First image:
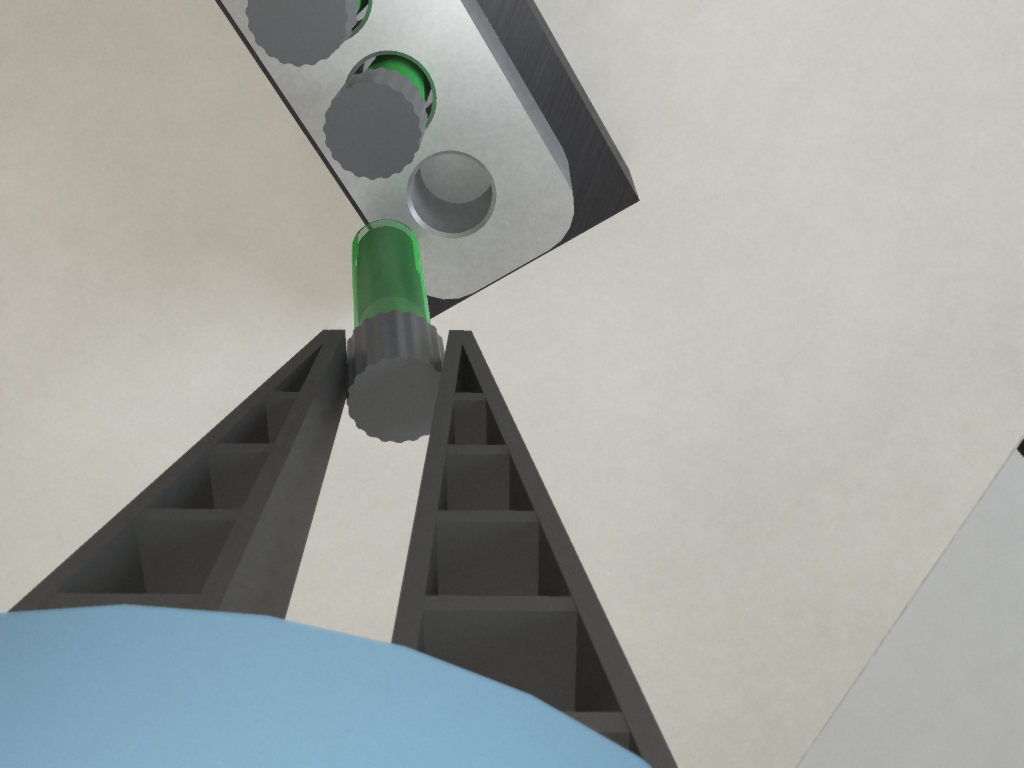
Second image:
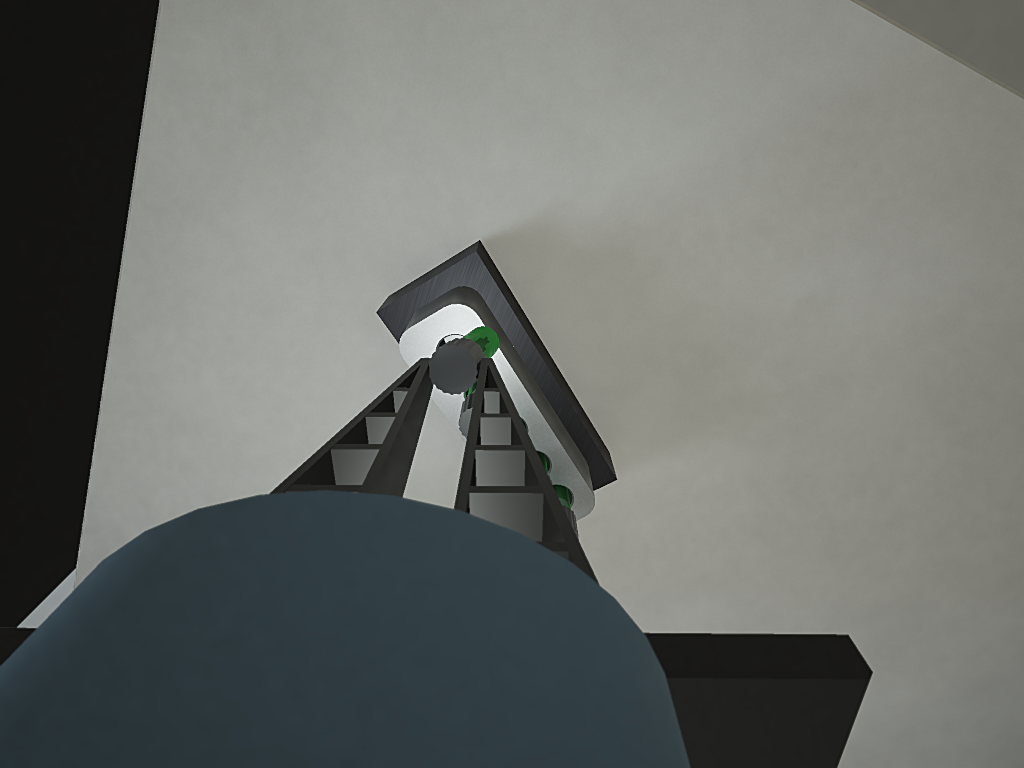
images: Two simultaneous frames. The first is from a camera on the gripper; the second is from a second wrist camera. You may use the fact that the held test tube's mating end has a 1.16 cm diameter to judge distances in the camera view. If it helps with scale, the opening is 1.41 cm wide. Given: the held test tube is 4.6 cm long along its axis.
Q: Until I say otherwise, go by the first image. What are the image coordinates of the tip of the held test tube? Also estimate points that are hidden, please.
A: [385, 247]

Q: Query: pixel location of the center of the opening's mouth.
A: [451, 195]

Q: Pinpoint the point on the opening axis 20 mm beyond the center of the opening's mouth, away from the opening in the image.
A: [444, 228]

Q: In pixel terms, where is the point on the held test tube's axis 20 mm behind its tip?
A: [390, 306]

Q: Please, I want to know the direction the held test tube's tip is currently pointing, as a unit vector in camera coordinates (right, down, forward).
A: [-0.13, -0.56, 0.82]

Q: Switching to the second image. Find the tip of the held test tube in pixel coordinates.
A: [483, 341]

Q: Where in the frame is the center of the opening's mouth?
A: [456, 353]

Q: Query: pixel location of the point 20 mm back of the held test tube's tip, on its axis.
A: [472, 352]

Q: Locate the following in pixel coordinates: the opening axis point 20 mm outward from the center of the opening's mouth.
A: [450, 374]

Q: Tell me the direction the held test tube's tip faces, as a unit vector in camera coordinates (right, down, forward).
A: [0.15, -0.25, 0.96]

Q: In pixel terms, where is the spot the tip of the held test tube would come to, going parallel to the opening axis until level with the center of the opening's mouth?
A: [484, 335]

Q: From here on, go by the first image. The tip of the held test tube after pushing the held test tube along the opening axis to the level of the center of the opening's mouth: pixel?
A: [389, 235]

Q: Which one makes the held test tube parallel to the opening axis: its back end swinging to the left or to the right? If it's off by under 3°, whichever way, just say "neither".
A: Left

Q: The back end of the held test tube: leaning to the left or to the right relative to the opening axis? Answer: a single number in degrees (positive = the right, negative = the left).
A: 10

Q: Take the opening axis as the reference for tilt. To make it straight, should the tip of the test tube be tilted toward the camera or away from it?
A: The tip should be tilted 7° away from the camera.

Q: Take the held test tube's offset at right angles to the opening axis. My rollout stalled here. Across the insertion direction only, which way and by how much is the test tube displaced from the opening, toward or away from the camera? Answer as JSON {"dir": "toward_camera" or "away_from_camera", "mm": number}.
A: {"dir": "away_from_camera", "mm": 10.1}

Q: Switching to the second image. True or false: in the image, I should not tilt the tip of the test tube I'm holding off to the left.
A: False

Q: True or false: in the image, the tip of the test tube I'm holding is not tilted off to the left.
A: True
